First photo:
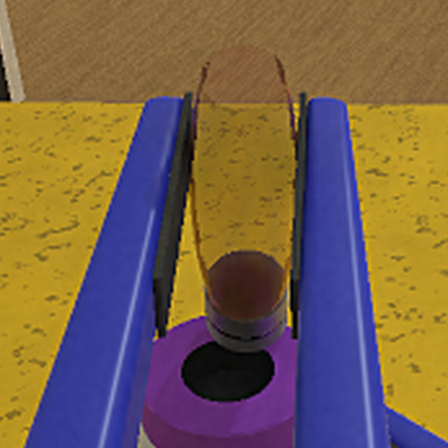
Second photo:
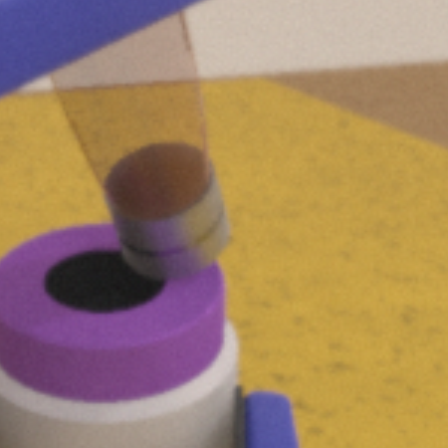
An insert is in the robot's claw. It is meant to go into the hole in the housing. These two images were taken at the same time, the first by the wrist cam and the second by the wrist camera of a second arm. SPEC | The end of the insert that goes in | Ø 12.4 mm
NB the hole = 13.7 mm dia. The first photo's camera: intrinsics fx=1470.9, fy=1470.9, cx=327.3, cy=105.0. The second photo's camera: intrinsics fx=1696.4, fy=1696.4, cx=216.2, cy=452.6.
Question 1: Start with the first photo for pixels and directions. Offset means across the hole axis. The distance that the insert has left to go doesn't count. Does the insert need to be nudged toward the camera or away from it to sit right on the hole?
Toward it
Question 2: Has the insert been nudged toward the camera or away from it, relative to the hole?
Away from it
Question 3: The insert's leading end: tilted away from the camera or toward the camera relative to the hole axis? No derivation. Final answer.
away
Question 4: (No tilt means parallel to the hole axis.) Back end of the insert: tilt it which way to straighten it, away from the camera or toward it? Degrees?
Away from the camera, 19°
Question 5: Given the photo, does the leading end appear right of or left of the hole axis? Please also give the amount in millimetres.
right, 3 mm
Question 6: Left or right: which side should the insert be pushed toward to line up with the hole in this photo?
left
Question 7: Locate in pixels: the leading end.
(246, 318)
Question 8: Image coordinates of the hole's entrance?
(228, 369)
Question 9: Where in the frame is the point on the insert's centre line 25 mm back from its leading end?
(245, 224)
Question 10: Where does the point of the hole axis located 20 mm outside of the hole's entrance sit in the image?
(223, 261)
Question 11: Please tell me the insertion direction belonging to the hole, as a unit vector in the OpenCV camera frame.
[0.00, 0.85, 0.53]
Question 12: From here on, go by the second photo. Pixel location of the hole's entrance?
(105, 280)
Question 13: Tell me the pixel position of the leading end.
(176, 240)
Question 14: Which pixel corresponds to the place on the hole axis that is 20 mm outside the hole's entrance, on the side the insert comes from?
(97, 114)
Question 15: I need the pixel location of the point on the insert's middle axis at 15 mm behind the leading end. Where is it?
(146, 142)
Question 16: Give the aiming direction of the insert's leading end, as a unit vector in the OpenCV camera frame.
[0.20, 0.60, 0.78]
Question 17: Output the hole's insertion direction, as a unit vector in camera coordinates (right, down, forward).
[0.00, 0.80, 0.60]
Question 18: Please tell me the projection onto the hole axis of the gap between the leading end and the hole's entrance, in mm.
2 mm
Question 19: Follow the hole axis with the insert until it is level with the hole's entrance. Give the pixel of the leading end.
(177, 256)
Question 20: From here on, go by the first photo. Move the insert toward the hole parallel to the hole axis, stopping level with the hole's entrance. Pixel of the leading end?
(247, 328)
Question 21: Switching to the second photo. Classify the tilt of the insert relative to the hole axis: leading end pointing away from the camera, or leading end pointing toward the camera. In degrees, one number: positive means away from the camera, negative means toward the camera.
15
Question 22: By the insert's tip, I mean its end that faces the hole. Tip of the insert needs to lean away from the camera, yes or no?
No
